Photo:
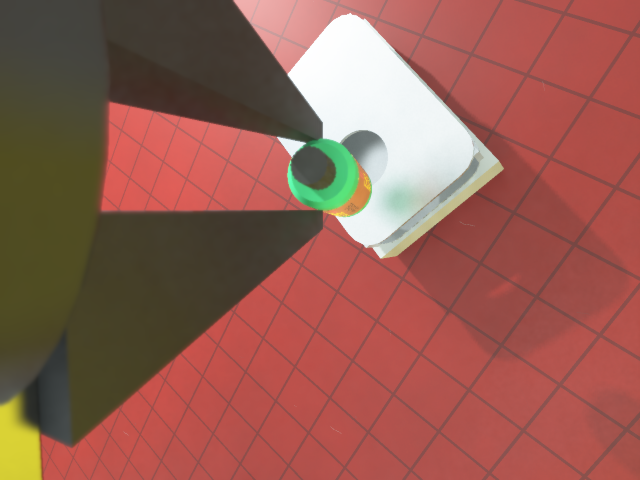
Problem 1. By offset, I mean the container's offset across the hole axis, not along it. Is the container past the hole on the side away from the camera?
No

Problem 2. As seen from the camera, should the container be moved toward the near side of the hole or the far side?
far

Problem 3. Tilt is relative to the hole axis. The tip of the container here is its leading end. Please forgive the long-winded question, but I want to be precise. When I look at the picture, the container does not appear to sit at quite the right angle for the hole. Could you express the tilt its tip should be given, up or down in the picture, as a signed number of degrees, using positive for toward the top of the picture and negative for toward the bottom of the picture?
+6.6°

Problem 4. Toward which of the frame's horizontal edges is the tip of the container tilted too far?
Toward the bottom edge

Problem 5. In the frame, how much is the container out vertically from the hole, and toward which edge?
15.4 mm, toward the bottom edge

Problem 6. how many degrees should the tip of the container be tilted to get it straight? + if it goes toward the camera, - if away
+12.4°

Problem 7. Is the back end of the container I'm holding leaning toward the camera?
Yes.

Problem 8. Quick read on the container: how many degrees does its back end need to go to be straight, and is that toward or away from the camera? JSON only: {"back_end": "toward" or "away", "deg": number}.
{"back_end": "away", "deg": 12.4}
